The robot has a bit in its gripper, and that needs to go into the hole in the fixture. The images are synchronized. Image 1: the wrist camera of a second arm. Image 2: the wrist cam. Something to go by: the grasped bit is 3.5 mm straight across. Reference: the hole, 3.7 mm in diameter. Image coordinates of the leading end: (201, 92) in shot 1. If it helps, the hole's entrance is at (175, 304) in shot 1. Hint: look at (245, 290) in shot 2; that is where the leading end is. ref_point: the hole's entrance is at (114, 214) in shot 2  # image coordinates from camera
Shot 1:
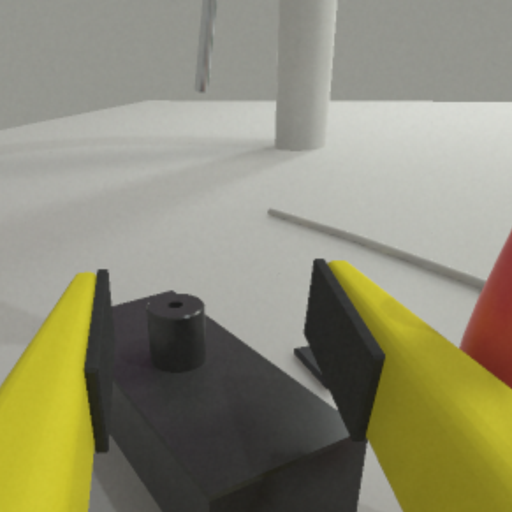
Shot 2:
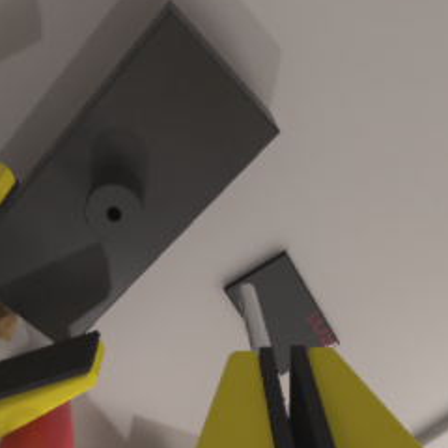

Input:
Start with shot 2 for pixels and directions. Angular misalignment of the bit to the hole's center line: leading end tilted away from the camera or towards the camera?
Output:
towards

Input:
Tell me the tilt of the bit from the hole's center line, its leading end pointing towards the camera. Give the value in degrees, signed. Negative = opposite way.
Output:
7

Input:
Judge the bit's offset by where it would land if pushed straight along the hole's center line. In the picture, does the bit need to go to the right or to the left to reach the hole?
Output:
It needs to go to the left.

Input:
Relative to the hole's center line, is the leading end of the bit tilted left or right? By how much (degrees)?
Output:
4° left

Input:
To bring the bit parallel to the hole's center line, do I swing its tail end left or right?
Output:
left
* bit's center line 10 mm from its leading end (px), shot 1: (205, 45)
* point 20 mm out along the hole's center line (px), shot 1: (170, 224)
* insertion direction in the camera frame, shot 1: [0.07, 0.87, 0.49]
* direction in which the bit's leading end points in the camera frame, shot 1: [-0.06, 0.88, 0.47]
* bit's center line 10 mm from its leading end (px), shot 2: (253, 319)
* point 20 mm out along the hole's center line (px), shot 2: (108, 244)
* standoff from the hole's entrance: 44.3 mm
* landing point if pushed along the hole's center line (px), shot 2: (230, 213)
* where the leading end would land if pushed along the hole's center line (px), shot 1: (205, 262)
